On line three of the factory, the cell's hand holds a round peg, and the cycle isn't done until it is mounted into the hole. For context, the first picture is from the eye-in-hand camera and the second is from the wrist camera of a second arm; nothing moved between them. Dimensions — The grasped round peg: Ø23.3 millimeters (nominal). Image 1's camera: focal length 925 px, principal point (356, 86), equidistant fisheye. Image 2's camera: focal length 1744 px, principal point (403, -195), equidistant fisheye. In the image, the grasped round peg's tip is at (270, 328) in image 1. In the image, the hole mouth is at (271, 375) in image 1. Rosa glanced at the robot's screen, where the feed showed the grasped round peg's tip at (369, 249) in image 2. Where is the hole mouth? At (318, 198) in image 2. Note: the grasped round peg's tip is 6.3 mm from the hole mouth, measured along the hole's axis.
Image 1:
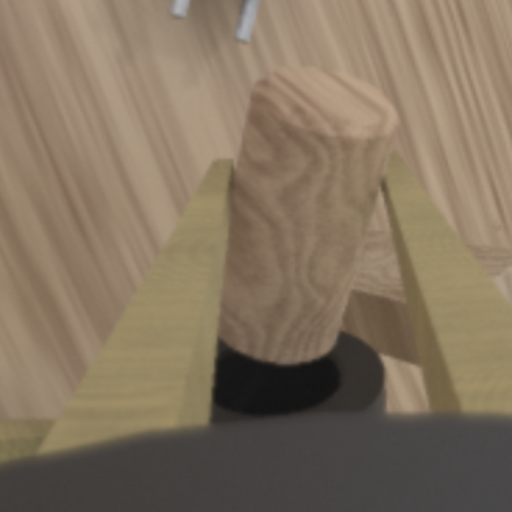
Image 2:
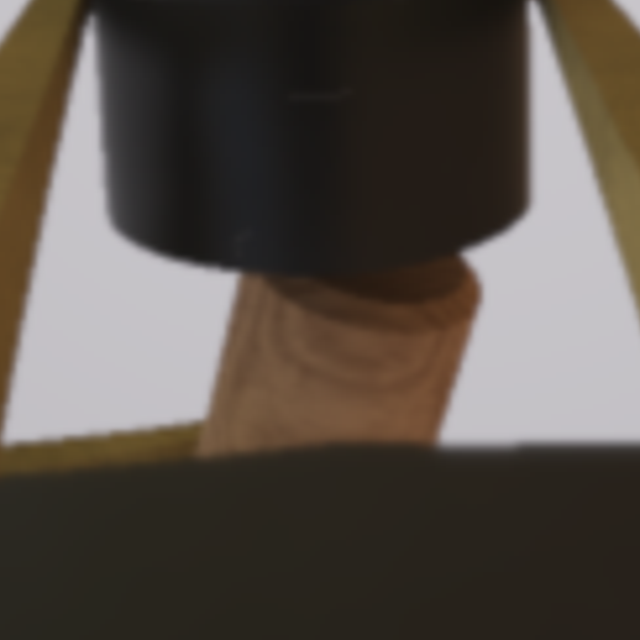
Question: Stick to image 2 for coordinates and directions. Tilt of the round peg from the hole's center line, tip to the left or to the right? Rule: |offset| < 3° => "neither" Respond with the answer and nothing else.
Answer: right
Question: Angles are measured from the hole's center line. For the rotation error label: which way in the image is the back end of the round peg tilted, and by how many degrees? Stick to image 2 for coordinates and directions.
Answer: Left, 15°
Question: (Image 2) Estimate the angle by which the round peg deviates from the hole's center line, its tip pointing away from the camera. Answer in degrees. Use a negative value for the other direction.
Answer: -9
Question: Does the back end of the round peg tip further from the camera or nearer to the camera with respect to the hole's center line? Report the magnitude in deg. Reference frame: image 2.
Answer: further, 9°
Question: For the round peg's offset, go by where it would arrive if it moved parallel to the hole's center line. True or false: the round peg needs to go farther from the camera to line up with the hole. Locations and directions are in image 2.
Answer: False
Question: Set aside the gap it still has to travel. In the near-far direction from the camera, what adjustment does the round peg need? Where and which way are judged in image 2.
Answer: Move it nearer the camera.
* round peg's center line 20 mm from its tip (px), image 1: (293, 235)
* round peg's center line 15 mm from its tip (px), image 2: (335, 375)
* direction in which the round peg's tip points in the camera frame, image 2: [0.23, -0.94, -0.24]
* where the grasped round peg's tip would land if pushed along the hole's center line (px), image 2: (367, 187)
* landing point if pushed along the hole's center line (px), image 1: (272, 359)
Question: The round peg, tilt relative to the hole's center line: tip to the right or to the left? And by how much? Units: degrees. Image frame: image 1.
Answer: left, 14°
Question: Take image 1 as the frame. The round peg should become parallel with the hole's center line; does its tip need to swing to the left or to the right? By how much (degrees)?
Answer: right, 14°
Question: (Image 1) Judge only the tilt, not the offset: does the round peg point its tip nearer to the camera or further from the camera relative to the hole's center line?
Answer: further
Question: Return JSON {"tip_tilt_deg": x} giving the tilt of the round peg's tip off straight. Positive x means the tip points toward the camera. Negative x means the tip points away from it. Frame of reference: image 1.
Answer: {"tip_tilt_deg": -9}
